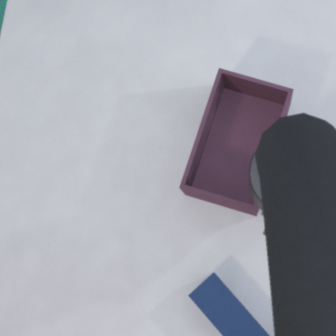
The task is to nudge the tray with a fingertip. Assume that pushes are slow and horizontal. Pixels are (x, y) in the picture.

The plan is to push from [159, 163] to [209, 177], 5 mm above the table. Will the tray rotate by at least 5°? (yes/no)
yes
